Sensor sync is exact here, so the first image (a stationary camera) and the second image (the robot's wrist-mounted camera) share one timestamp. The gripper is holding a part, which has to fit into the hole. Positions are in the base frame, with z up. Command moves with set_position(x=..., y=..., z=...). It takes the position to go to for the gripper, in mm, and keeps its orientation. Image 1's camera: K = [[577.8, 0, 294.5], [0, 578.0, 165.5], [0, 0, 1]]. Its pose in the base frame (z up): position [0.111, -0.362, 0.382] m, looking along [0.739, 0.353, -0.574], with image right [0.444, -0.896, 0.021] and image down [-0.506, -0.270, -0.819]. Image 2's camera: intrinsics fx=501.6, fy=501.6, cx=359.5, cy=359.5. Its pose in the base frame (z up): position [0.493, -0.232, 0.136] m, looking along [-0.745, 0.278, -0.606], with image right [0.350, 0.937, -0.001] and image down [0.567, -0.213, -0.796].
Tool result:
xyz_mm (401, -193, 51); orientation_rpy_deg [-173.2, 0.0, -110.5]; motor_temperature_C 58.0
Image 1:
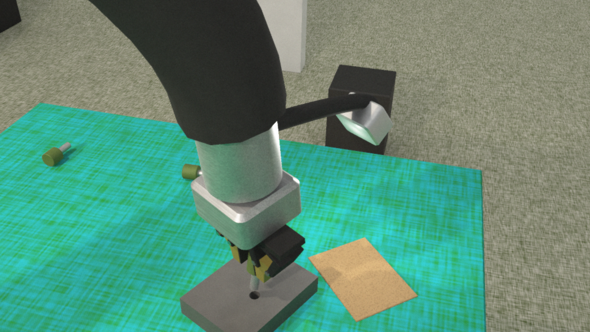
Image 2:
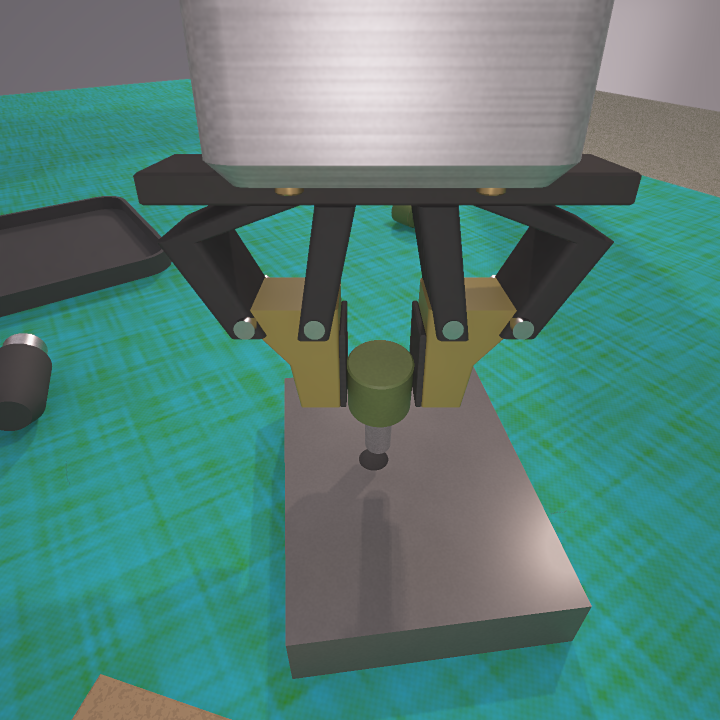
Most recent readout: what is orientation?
[-173.2, 0.0, -110.5]

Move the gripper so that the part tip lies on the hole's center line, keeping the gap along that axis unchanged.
set_position(x=400, y=-194, z=51)
